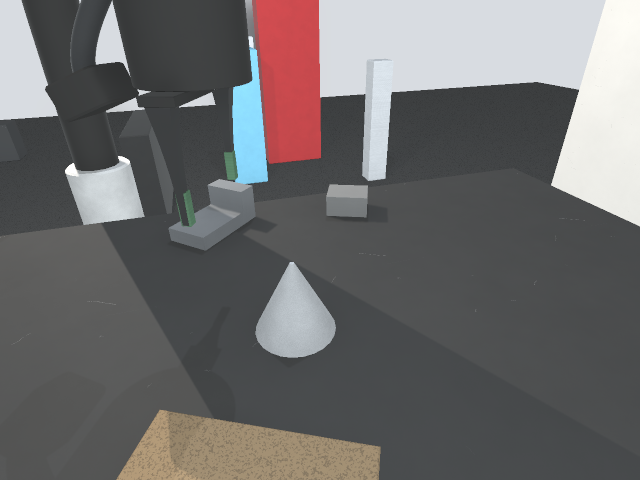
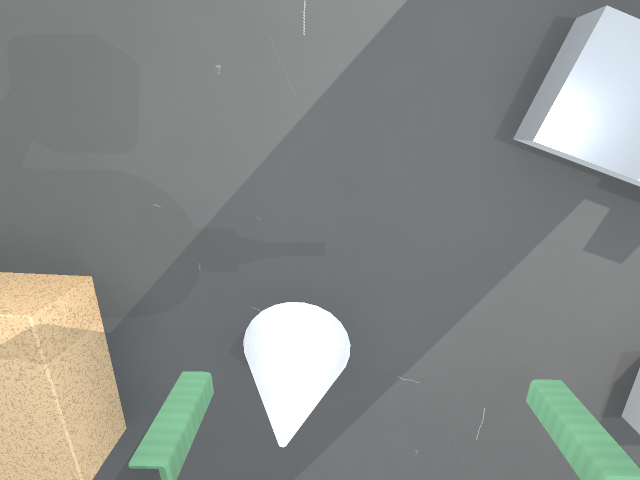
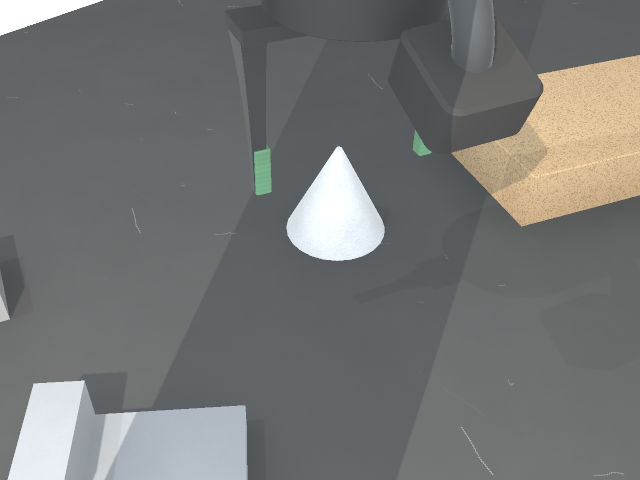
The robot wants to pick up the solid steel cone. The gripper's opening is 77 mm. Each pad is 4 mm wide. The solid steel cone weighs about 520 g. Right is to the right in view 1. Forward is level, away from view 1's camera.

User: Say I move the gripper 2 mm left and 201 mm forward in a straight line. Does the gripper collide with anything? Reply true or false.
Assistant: false
